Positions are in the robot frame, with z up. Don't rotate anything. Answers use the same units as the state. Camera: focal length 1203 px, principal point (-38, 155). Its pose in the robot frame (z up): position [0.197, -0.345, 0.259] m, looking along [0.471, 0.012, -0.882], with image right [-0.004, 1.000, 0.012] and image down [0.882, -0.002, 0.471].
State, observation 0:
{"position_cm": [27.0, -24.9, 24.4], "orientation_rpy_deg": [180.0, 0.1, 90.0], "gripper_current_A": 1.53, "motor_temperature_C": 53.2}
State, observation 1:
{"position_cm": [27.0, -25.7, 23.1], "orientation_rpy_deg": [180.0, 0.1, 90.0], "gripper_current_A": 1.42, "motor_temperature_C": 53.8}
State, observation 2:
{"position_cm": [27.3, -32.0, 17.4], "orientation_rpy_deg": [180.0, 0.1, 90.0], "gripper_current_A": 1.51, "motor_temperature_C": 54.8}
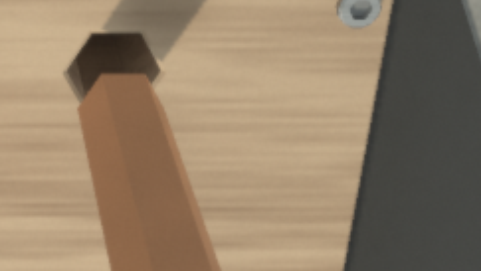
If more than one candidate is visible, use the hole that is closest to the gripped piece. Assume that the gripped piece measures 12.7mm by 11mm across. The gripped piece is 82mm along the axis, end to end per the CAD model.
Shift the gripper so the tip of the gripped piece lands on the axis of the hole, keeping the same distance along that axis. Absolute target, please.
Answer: [27.2, -32.0, 17.4]
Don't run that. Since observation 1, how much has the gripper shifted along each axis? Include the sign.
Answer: [0.3, -6.3, -5.7]
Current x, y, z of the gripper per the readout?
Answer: [27.3, -32.0, 17.4]
